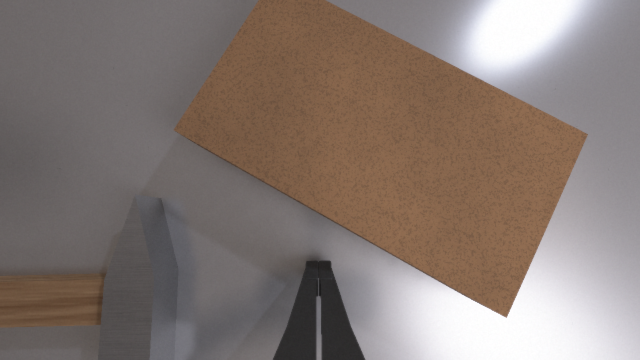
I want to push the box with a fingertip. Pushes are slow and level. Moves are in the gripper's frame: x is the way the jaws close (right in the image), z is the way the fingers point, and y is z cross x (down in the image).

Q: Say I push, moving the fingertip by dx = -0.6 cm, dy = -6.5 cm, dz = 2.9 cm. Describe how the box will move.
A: It slides, and turns clockwise by about 20° (seen from above).
